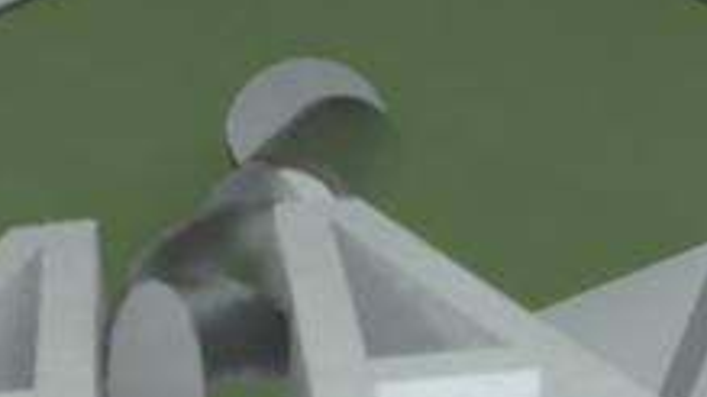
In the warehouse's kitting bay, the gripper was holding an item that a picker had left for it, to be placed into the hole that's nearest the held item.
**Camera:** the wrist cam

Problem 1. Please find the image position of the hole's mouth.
[307, 135]

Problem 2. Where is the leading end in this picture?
[342, 157]

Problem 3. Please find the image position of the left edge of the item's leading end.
[292, 160]

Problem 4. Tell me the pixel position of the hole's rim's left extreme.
[225, 140]

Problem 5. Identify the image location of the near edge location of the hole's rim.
[301, 58]

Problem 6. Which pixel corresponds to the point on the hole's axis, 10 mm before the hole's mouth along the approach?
[310, 191]

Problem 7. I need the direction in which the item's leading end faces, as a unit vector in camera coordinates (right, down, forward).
[0.14, -0.19, 0.97]

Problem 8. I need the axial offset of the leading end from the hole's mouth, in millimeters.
2 mm

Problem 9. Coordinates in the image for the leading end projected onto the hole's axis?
[307, 148]

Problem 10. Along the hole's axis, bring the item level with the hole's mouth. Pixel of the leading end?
[341, 144]

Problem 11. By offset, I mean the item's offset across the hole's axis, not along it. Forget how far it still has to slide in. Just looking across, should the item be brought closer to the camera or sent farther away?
closer

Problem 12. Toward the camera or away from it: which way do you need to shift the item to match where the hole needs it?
Toward

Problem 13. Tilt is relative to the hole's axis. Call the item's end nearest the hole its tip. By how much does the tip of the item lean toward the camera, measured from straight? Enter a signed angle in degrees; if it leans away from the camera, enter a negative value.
-16°

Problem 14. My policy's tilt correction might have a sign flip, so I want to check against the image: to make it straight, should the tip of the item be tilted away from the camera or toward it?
The tip should be tilted toward the camera.

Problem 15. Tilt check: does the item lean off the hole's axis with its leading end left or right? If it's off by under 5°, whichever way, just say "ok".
right

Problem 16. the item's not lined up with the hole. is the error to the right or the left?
to the right

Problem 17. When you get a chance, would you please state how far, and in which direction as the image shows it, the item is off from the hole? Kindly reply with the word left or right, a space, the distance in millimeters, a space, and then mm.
right 2 mm
